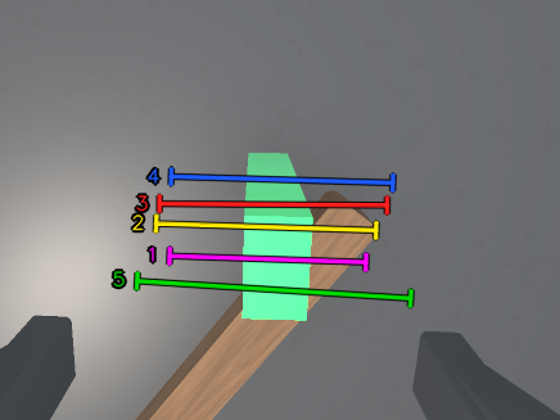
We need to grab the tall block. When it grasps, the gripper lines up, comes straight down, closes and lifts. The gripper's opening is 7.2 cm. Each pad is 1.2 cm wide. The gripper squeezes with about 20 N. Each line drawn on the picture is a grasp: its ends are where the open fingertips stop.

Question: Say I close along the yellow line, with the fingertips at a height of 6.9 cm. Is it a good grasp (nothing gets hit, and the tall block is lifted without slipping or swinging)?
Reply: Yes.
